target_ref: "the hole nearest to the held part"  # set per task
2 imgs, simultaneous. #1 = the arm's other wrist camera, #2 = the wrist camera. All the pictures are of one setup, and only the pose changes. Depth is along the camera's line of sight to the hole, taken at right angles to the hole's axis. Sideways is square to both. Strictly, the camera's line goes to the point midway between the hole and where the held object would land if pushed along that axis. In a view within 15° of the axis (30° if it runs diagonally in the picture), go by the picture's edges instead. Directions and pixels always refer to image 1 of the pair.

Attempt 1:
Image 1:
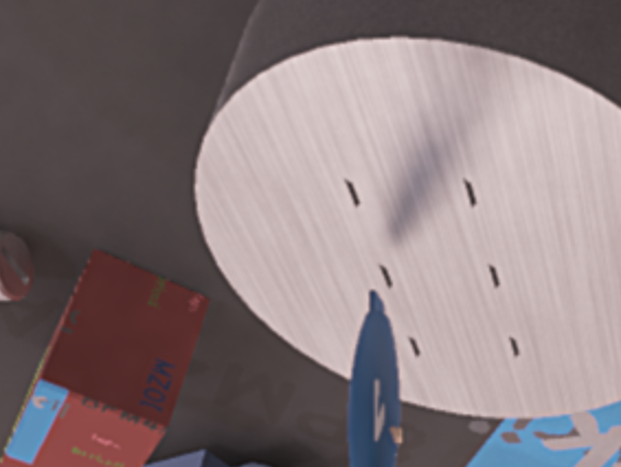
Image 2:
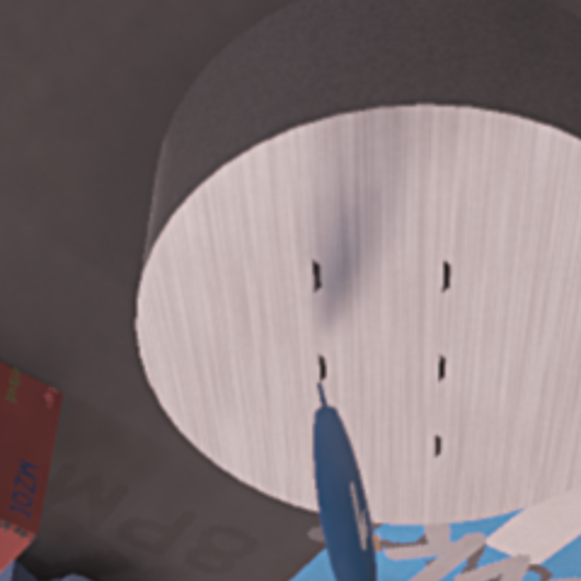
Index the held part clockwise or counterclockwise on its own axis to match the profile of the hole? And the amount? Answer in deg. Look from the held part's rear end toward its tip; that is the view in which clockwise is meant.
9.1° clockwise
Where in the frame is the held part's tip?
(378, 297)

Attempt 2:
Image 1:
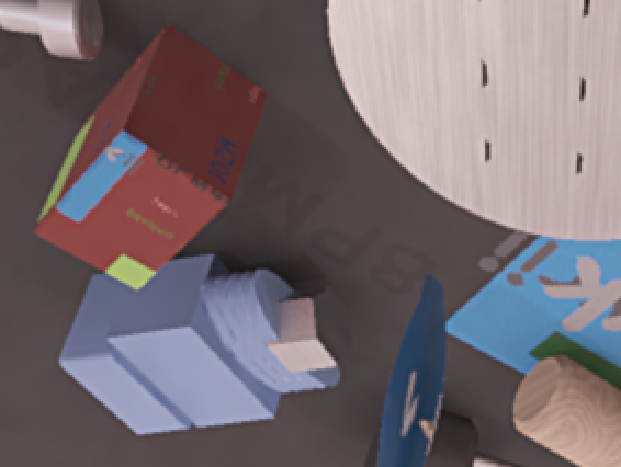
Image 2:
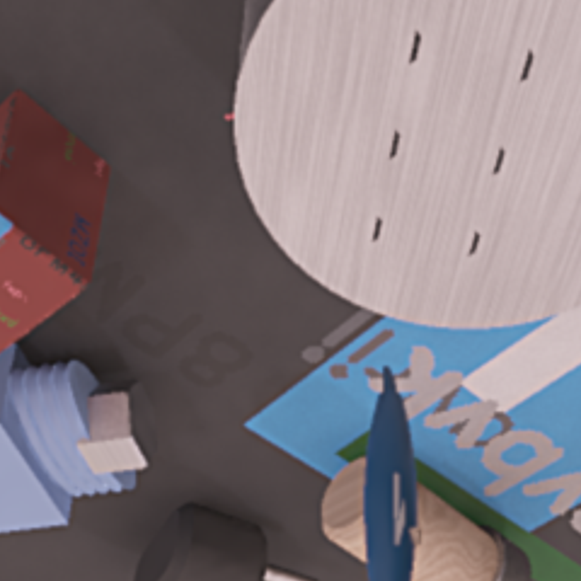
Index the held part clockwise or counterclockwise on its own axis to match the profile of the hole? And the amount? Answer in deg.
28.3° clockwise
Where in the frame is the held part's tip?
(437, 281)

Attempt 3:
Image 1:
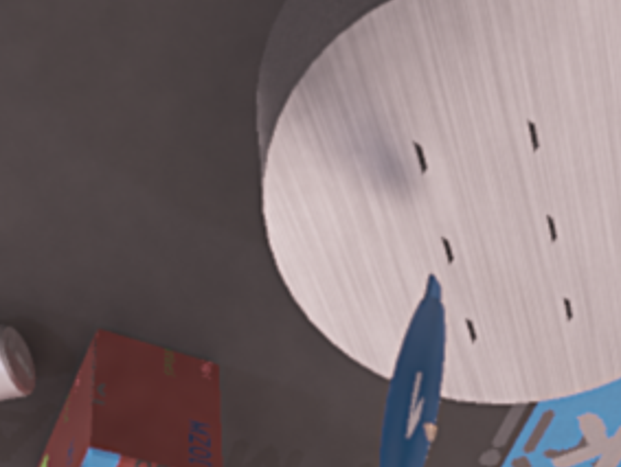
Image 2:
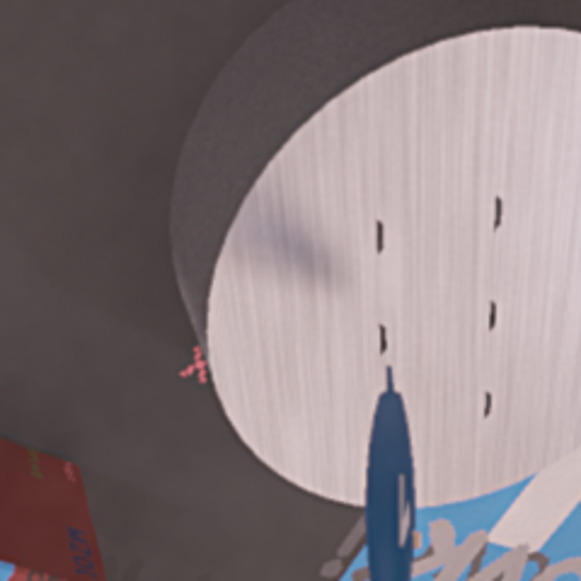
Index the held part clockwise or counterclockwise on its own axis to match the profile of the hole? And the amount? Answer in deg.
6.7° clockwise
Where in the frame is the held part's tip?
(437, 281)

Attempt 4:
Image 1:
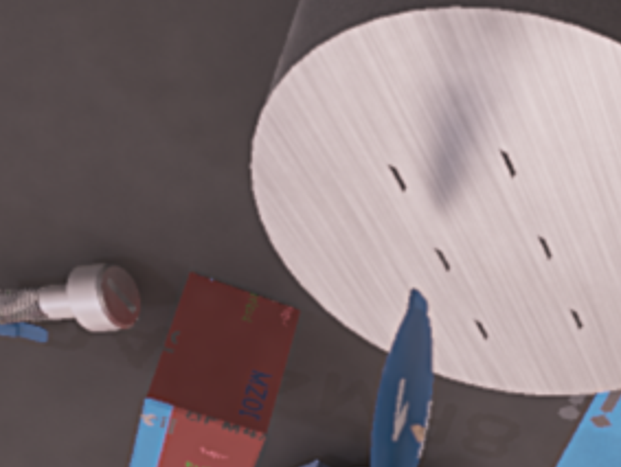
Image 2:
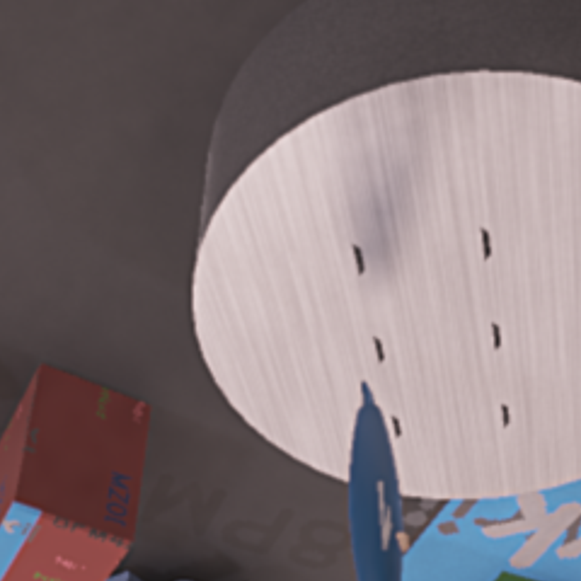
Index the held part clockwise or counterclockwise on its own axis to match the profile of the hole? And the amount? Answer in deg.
9.5° clockwise
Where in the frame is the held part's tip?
(421, 295)
